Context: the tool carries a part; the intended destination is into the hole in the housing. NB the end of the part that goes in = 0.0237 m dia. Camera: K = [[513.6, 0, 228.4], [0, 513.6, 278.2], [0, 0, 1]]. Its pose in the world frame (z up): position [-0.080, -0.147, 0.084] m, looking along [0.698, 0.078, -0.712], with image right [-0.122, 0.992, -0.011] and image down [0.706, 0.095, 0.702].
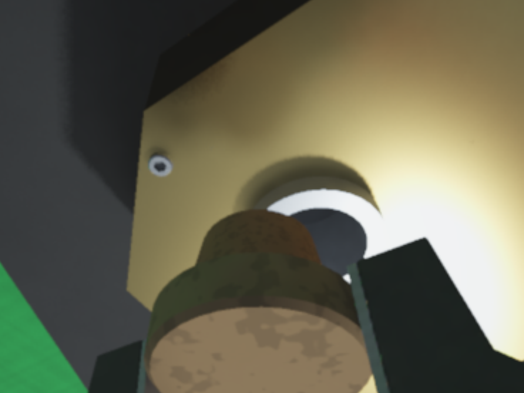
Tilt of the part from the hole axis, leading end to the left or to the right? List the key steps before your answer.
Leading end at (257, 252)
20 mm back along its center line: (258, 345)
If it were straight, that would be at (261, 341)
The difference has a component of 4.2 px to the left
At about 6.65 px/mm, that's 4.2 / 6.65 = 0.6 mm
Its back end leans asin(0.6 / 20) = 2° that way, so its leading end points to the right
Final answer: Right

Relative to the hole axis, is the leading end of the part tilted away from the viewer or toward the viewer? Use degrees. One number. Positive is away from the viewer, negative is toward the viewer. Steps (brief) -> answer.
Leading end at (257, 252)
20 mm back along its center line: (258, 345)
If it were straight, that would be at (261, 341)
The difference has a component of 3.9 px away from the viewer
At about 4.19 px/mm, that's 3.9 / 4.19 = 0.9 mm
Its back end leans asin(0.9 / 20) = 3° that way, so its leading end points toward the viewer
Final answer: -3

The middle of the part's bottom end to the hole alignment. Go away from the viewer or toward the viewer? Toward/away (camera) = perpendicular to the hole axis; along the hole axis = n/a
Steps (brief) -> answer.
Leading end at (257, 252), hole at (315, 249)
Gap along the axis ≈ 21.2 mm
Pushed straight in, it lands at (254, 184)
Its miss has a component of 71.7 px toward the viewer
Scale that way ≈ 3.62 px/mm
Offset = 71.7 / 3.62 = 19.8 mm
Final answer: Away

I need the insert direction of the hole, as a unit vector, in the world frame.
[0.00, 0.00, -1.00]

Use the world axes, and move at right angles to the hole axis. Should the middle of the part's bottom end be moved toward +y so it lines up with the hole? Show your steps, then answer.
Move to the right ≈ 11.4 mm, along [-0.28, 0.96, 0.00]
Move away from the viewer ≈ 19.8 mm, along [0.96, 0.28, 0.00]
y: 11.4 × 0.96 + 19.8 × 0.28 = 16.5 mm
Final answer: Yes

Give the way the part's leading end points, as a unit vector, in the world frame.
[-0.05, 0.02, -1.00]

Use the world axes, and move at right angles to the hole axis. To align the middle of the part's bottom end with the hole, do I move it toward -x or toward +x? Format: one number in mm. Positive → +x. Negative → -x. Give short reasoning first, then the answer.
Move to the right ≈ 11.4 mm, along [-0.28, 0.96, 0.00]
Move away from the viewer ≈ 19.8 mm, along [0.96, 0.28, 0.00]
x: 11.4 × -0.28 + 19.8 × 0.96 = 15.8 mm
Final answer: 15.8

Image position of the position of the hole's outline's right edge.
(368, 243)

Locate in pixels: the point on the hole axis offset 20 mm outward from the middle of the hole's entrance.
(325, 314)

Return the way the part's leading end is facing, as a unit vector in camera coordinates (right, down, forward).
[0.03, -0.74, 0.67]
